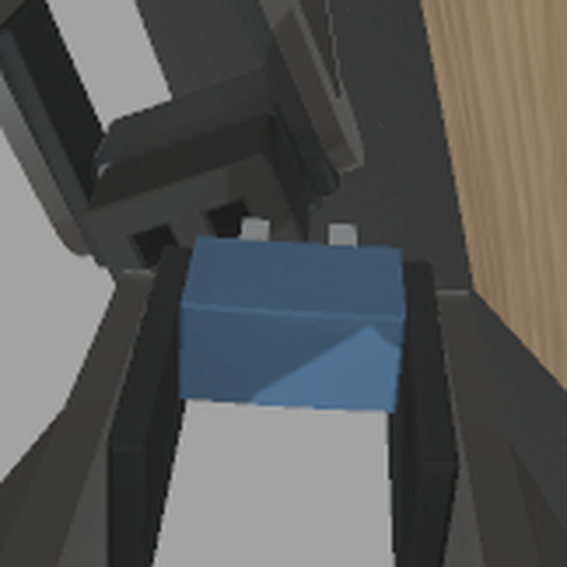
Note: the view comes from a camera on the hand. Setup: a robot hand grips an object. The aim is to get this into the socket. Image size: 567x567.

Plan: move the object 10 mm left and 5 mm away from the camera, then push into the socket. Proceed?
Not yet. Twist the object 25° counterclockwise, as seen from its tail end. Then make that move, and push it straight in.
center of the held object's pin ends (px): [298, 233]
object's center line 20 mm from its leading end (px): [291, 344]
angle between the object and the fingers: 0°
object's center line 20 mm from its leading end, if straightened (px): [291, 344]
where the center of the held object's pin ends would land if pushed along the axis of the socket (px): [300, 203]
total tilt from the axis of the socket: 0°
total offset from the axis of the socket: 11 mm
